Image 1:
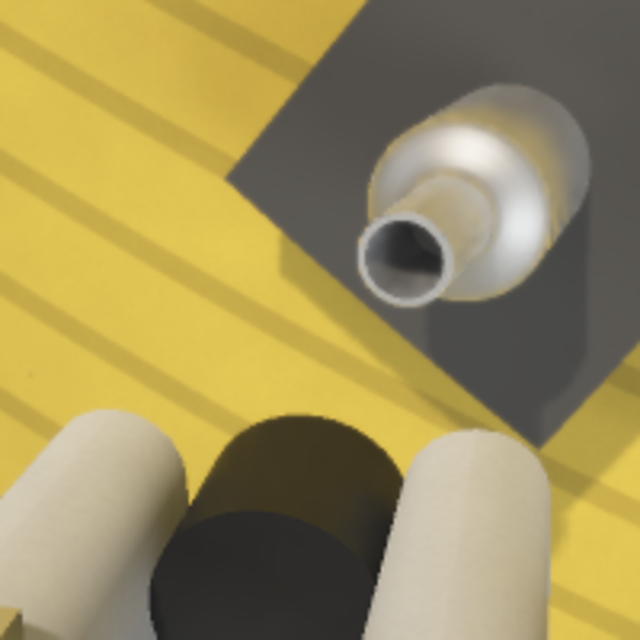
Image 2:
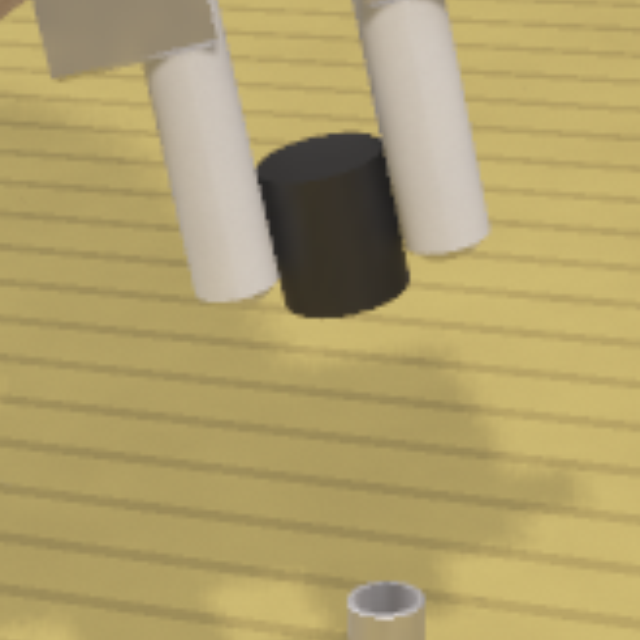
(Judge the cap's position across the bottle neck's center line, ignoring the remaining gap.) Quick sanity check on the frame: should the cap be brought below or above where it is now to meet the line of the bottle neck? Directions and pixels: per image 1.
Above

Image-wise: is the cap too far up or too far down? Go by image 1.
Too far down

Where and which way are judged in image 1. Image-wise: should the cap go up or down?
Up

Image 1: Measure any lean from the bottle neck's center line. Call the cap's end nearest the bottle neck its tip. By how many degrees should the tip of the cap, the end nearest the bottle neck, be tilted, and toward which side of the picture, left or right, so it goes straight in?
9° to the right

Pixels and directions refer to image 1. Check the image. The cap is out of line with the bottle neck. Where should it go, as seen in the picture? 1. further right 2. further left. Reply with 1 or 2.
2

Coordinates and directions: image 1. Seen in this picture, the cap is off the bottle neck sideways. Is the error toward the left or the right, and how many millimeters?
Toward the right, 2 mm
